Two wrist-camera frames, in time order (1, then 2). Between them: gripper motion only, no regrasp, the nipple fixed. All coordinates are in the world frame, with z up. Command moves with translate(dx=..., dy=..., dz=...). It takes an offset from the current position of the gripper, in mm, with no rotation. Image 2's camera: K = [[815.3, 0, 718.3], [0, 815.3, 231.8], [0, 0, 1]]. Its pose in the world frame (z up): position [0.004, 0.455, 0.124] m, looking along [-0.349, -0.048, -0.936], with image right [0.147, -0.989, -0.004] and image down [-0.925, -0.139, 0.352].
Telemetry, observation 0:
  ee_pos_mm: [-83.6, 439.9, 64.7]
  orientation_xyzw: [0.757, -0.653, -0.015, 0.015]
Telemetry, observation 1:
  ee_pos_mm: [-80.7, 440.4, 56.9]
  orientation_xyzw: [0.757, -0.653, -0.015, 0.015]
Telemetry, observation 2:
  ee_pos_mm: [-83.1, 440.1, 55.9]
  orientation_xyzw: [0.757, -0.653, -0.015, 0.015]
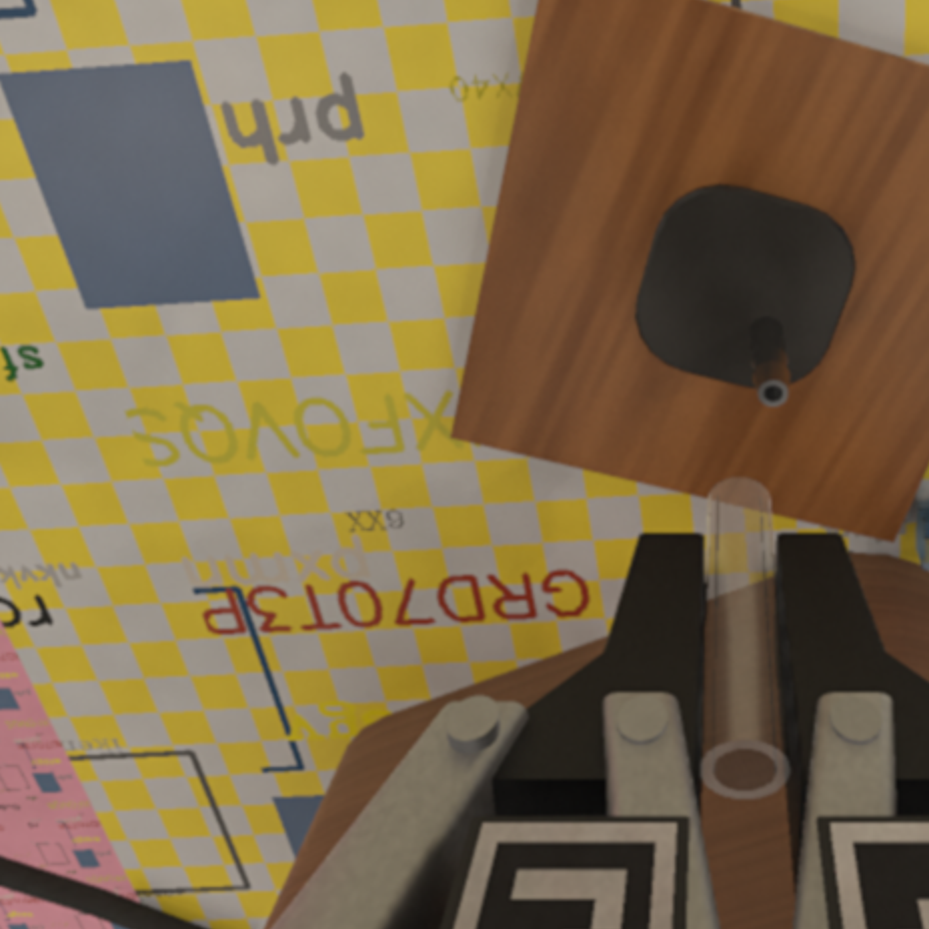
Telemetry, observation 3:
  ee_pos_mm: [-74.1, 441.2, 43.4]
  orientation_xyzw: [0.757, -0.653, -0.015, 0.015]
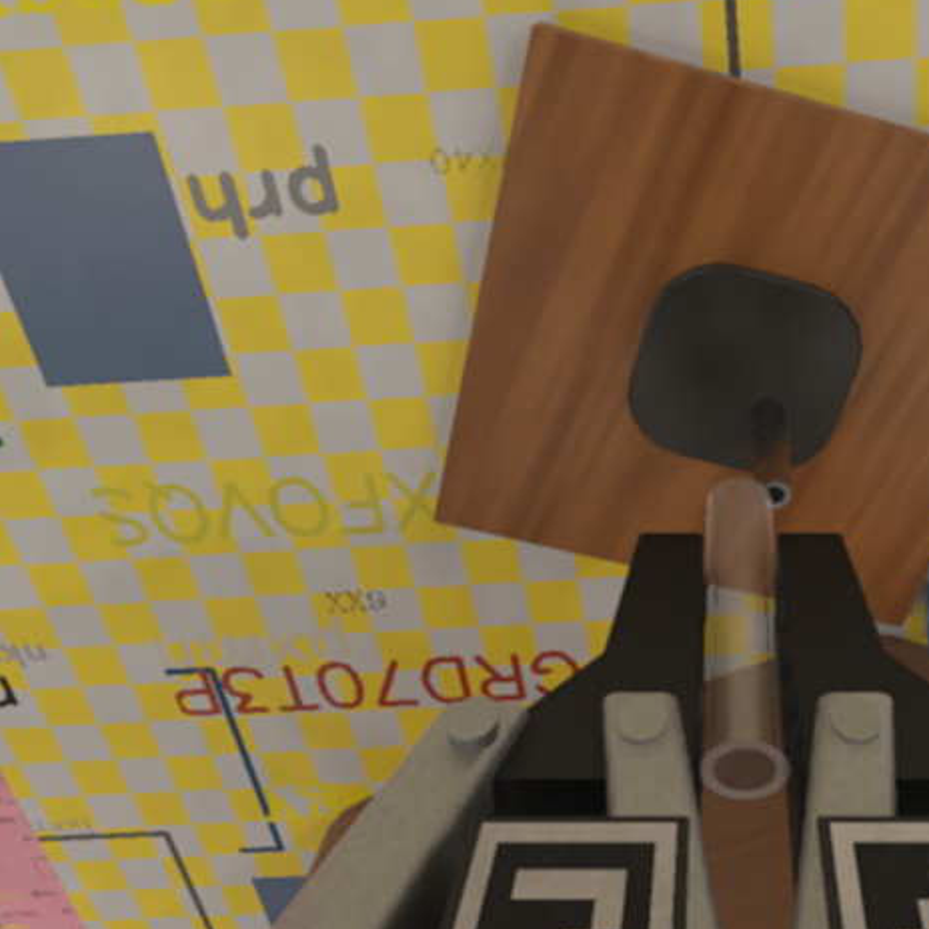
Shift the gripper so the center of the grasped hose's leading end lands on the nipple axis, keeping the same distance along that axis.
translate(dx=0.9, dy=-5.1, dz=0.0)
